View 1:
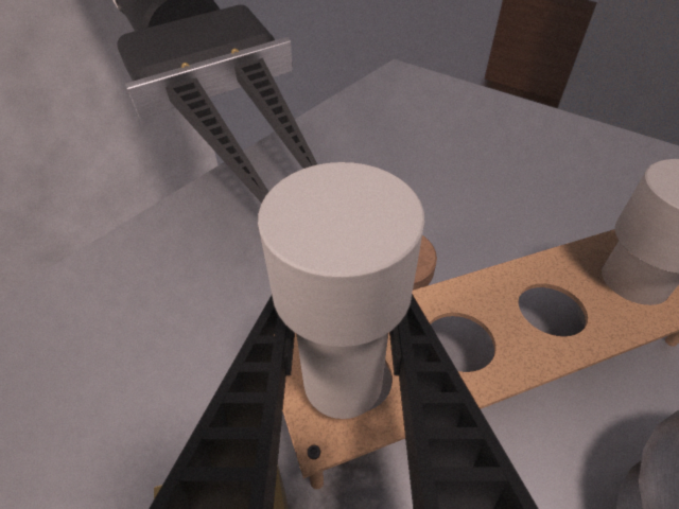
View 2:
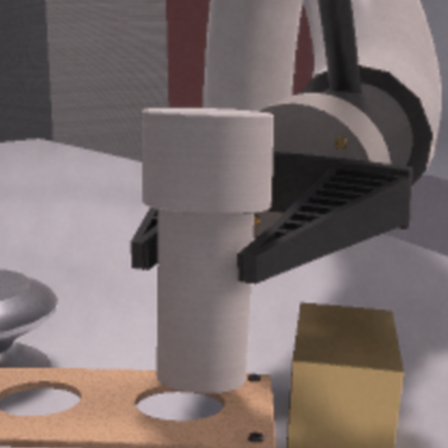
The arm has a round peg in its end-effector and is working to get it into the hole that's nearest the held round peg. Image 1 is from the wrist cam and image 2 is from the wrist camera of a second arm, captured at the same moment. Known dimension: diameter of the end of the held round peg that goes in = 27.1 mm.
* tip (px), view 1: (343, 380)
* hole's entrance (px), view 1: (355, 376)
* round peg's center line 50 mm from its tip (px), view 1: (342, 292)
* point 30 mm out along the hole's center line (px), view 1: (357, 329)
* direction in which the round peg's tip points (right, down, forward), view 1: [0.01, 0.67, 0.74]
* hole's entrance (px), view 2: (180, 401)
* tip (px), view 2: (200, 376)
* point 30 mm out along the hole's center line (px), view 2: (180, 306)
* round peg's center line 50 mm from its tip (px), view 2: (206, 212)
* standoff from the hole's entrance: 7.0 mm
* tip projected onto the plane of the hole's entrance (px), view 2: (200, 398)
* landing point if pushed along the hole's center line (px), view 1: (342, 390)
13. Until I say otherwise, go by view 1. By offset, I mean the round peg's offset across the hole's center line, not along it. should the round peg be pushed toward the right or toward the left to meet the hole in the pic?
toward the right
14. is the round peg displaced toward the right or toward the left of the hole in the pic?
toward the left
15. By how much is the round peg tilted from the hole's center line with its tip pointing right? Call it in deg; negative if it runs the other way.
1
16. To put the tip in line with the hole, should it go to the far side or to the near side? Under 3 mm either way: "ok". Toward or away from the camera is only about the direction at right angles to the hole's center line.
far side
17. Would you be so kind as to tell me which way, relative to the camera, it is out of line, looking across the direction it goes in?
Toward the camera
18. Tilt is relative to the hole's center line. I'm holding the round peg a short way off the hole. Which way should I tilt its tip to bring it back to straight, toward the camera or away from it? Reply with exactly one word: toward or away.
toward
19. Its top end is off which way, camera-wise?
Toward the camera.
